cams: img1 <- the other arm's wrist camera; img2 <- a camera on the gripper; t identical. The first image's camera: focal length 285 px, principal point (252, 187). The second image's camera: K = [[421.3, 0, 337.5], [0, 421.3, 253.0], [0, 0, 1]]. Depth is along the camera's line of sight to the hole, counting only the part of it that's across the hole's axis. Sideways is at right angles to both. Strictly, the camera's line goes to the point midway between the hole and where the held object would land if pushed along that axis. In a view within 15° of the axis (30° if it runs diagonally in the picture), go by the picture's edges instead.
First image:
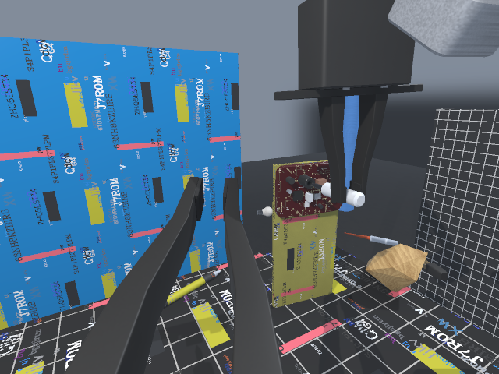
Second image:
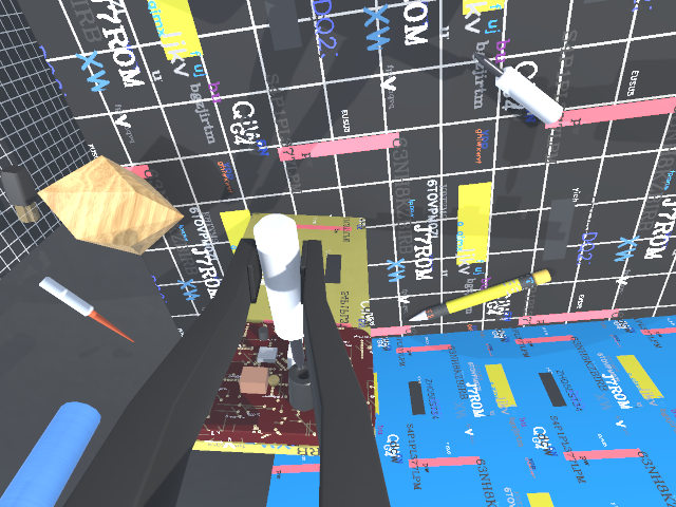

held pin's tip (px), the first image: (311, 184)
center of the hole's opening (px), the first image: (310, 183)
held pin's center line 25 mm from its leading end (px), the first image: (327, 189)
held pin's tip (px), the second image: (300, 368)
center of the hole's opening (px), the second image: (303, 372)
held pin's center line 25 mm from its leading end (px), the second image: (292, 325)
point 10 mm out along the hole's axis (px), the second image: (303, 355)
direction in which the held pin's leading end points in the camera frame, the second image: [0.06, 0.79, 0.60]
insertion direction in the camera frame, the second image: [-0.04, 0.82, 0.57]
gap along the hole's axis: 1.3 mm
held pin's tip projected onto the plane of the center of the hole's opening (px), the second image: (301, 371)
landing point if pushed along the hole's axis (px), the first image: (311, 183)

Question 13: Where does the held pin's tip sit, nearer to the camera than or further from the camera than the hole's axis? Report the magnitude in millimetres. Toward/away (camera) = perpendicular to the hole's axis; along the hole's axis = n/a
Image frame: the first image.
1.2 mm further

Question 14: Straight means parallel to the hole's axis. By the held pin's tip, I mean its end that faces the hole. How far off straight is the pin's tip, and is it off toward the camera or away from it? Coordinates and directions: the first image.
3°, toward the camera

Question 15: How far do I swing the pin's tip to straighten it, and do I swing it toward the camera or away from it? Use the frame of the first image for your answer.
3°, away from the camera

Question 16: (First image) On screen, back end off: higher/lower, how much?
Higher, 5°
